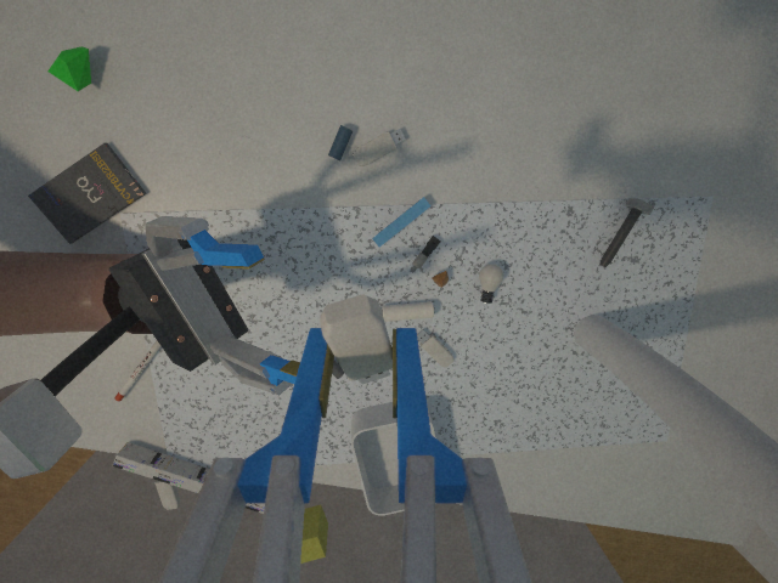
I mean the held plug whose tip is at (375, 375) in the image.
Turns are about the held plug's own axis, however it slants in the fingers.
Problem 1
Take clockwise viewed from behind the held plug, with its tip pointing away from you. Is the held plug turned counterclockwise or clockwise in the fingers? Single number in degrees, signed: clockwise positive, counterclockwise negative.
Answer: -16

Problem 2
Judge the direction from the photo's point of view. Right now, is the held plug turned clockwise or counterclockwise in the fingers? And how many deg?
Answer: Counterclockwise, 16°

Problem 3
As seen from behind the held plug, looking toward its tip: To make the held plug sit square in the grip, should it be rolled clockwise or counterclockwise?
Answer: Clockwise

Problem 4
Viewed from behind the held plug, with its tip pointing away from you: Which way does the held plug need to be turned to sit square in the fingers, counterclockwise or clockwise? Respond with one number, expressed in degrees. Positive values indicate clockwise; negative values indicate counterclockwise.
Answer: 16
